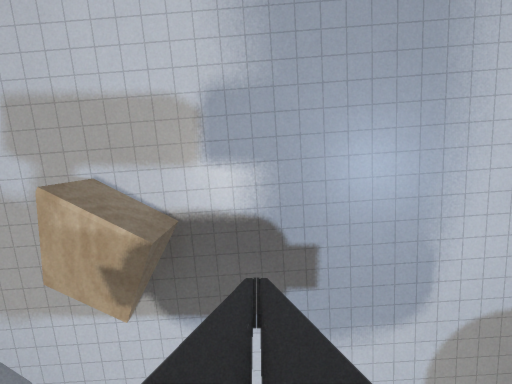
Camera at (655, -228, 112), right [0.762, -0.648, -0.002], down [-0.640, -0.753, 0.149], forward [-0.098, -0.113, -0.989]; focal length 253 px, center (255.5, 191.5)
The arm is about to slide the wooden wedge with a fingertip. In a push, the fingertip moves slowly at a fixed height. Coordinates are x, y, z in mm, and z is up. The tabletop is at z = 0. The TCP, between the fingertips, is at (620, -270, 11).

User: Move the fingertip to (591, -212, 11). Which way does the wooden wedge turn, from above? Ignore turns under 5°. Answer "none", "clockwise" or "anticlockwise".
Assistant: anticlockwise
